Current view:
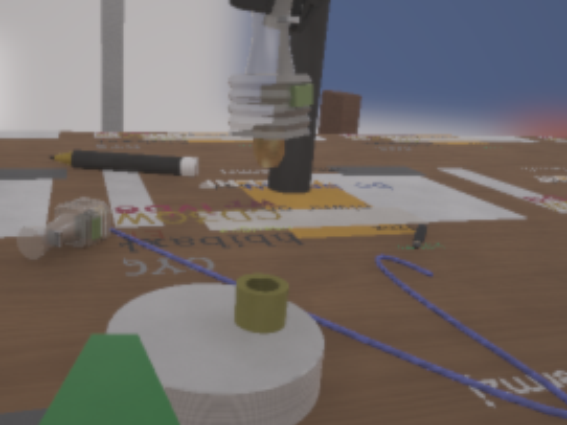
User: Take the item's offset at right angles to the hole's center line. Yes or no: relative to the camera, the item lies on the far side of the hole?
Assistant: Yes

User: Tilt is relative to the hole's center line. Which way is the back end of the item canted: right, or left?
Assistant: It's canted left.

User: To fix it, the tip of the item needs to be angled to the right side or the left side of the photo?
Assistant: It needs to be angled to the left side.

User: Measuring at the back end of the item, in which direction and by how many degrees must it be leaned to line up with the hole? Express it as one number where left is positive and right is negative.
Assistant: -3°
